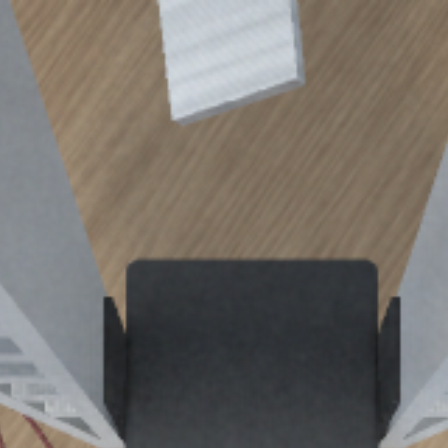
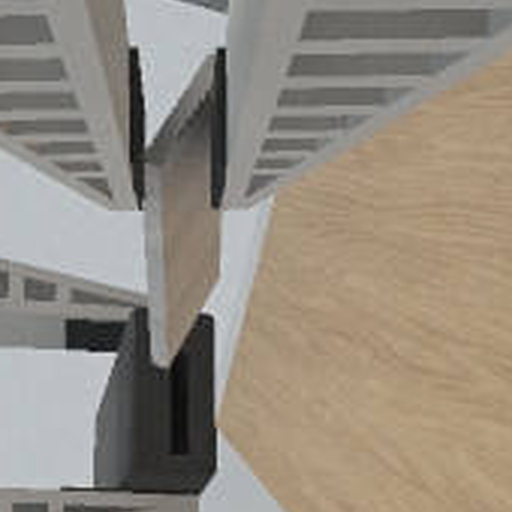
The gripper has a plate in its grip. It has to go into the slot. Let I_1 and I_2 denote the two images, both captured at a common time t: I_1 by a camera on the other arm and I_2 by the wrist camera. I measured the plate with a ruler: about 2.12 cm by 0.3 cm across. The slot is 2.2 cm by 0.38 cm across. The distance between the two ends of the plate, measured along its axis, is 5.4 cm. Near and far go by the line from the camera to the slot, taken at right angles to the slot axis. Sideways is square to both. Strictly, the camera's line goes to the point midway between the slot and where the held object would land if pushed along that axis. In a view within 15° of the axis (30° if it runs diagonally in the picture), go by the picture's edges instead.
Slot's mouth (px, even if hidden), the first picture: (270, 288)
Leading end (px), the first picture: (237, 103)
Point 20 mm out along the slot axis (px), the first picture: (270, 163)
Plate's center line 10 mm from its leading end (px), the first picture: (230, 33)
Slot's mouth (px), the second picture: (179, 402)
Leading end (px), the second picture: (186, 320)
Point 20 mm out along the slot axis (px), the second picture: (200, 363)
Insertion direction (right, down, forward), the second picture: [-0.19, 0.32, 0.93]
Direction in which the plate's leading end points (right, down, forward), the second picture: [0.01, 0.43, 0.90]
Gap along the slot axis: 27.2 mm
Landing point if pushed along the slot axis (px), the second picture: (160, 378)
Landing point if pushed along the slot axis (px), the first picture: (237, 276)

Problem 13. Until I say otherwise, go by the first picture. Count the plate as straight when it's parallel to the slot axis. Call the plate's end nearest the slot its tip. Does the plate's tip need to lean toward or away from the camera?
It needs to lean toward the camera.

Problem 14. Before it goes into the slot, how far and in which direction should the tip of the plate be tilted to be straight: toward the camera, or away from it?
11° toward the camera

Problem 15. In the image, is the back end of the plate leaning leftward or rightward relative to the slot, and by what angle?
Leftward, 6°

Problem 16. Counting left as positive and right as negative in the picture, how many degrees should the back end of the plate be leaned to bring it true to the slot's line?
-6°

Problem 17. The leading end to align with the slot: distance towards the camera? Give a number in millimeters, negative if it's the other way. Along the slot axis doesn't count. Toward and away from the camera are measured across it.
-4.0

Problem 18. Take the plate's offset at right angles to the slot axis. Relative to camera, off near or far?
Near

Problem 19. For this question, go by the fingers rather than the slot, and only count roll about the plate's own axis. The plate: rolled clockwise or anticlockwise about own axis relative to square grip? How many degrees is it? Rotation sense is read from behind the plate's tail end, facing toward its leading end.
Clockwise, 27 degrees

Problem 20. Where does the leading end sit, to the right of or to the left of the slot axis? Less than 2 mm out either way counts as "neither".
Left

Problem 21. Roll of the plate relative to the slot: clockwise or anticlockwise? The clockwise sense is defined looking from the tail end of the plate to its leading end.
Clockwise
